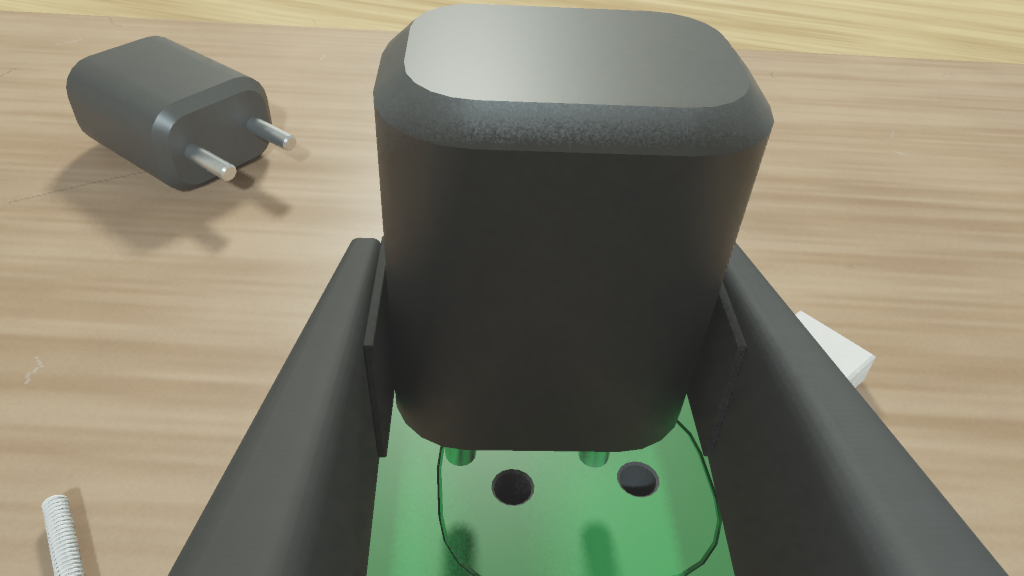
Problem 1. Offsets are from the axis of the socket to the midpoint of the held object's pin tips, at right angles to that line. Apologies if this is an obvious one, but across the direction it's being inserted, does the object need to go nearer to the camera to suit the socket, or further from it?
further
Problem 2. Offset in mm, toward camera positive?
1.4 mm
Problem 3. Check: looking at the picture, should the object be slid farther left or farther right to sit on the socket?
Farther right
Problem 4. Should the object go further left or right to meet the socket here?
right
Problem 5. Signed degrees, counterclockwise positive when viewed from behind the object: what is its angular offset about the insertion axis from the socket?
-4
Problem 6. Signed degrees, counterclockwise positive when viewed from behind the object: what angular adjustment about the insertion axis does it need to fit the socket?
+4
